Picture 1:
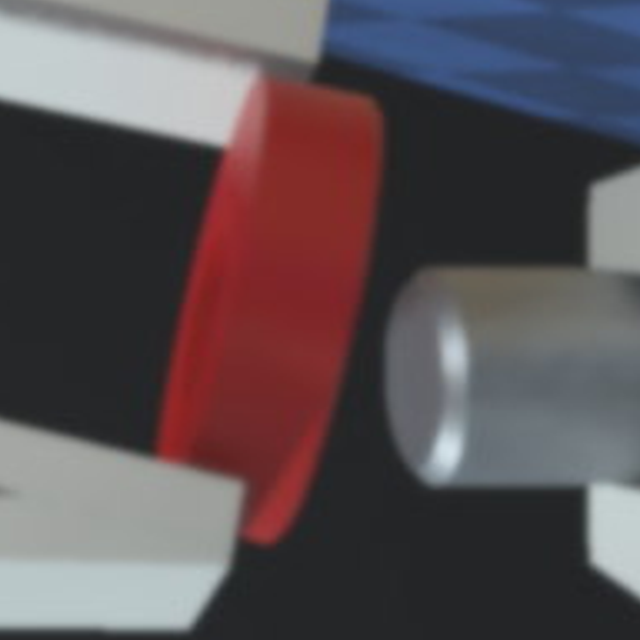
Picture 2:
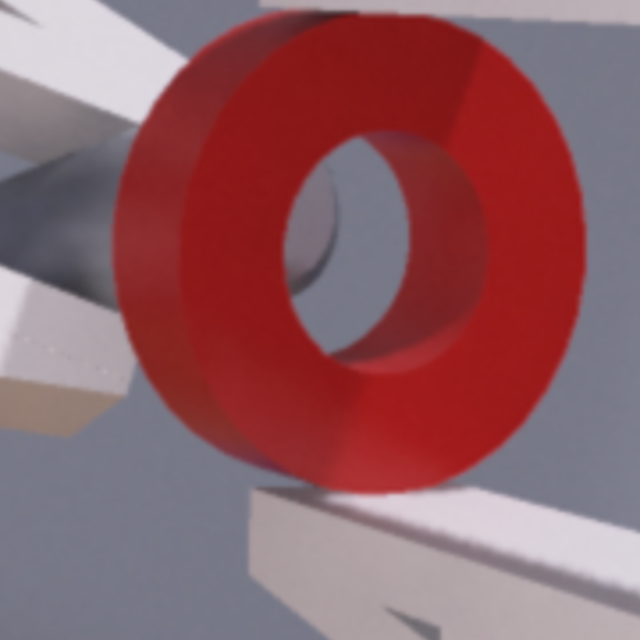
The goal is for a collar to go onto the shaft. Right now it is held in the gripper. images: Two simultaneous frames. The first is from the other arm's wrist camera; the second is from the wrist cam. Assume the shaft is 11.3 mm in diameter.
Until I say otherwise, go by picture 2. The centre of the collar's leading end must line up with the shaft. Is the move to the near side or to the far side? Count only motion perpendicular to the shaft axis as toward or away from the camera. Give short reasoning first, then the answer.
Picture 2: leading end at (311, 239), shaft at (255, 196)
Picture 1: leading end at (321, 321), shaft at (414, 376)
Let g be the gap along the axis, d the offset away from picture 2's camera, and s the offset downward in picture 2
s ≈ 2.9 mm
In picture 2 it looks 1.8 mm out along the axis: 0.57 g + 0.82 d - 0.01 s = 1.8
In picture 1 it looks 4.6 mm out along the axis: 0.95 g + 0.25 d + 0.17 s = 4.6
Solving: g = 4.6 mm, d = -0.9 mm
=> far side
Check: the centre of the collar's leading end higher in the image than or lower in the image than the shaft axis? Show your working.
Leading end at (311, 239), shaft at (255, 196)
Gap along the axis ≈ 4.5 mm
Pushed straight on, it lands at (261, 253)
Its miss has a component of 56.9 px toward the bottom of the picture
Scale that way ≈ 19.31 px/mm
Offset = 56.9 / 19.31 = 2.9 mm
=> lower
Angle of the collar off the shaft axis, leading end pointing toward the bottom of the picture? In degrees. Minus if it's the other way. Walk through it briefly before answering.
Leading end at (311, 239)
10 mm back along its center line: (443, 261)
If it were straight, that would be at (431, 204)
The difference has a component of 58.3 px toward the bottom of the picture
At about 21.46 px/mm, that's 58.3 / 21.46 = 2.7 mm
Its rear end leans asin(2.7 / 10) = 16° that way, so its leading end points toward the top of the picture
=> -16
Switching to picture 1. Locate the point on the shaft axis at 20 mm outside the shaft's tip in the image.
(32, 377)
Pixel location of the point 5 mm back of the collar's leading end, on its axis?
(226, 298)
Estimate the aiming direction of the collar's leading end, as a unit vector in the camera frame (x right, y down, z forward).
[0.97, 0.23, -0.12]
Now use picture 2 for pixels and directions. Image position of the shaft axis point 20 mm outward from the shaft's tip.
(496, 118)
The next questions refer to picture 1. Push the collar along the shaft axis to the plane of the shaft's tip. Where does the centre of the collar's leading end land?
(406, 320)
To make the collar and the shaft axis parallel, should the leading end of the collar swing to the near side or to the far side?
far side
